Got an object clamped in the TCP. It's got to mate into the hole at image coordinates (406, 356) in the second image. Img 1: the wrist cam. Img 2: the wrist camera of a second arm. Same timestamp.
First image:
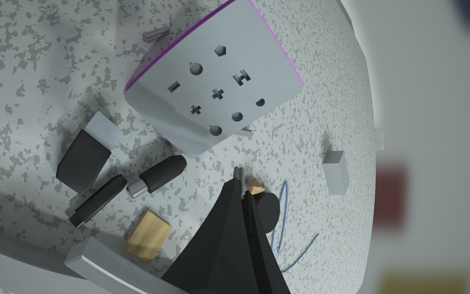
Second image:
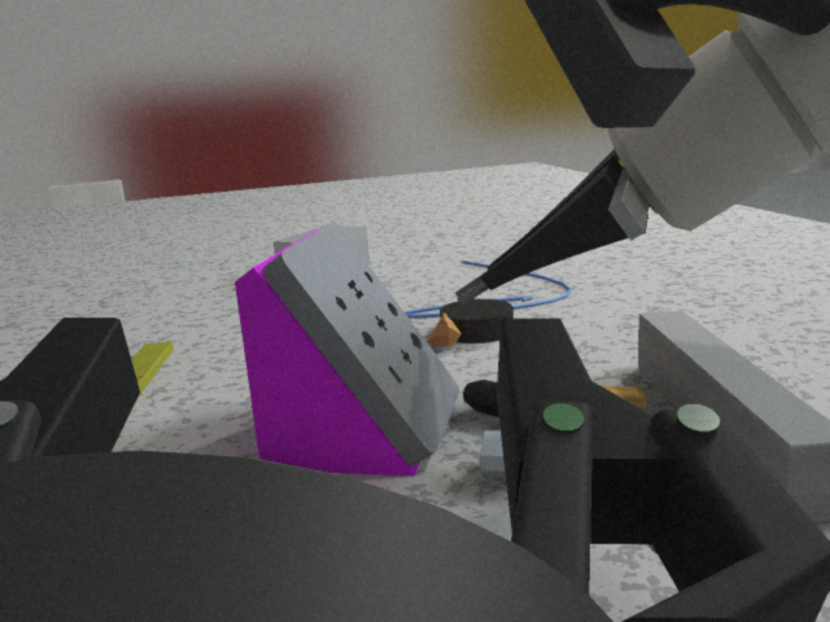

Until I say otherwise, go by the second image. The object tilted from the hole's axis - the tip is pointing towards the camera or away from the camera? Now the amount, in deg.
8° away
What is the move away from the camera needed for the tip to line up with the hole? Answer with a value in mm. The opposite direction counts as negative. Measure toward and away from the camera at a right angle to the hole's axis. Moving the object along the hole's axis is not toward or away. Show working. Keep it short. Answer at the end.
The second image: tip at (459, 298), hole at (406, 356)
The first image: tip at (238, 169), hole at (195, 109)
Let g be the gap along the axis, d the offset away from the second image's camera, and s the offset downward in the second image
s ≈ -8.8 mm
In the second image it looks 36.5 mm out along the axis: 0.93 g + 0.38 d + 0.01 s = 36.5
In the first image it looks 34.7 mm across the axis (right is positive): 0.66 d - 0.75 s = 34.7
Solving: g = 21.9 mm, d = 42.6 mm
So: -42.6
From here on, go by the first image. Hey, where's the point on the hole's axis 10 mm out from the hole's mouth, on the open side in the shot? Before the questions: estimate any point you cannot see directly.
(194, 117)
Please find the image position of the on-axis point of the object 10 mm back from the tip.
(238, 179)
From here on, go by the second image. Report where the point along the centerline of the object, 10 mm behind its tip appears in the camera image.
(475, 288)
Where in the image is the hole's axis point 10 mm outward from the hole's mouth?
(424, 345)
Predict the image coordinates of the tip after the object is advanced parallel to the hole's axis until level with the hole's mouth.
(423, 322)
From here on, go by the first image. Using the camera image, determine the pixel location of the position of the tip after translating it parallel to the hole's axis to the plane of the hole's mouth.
(236, 148)
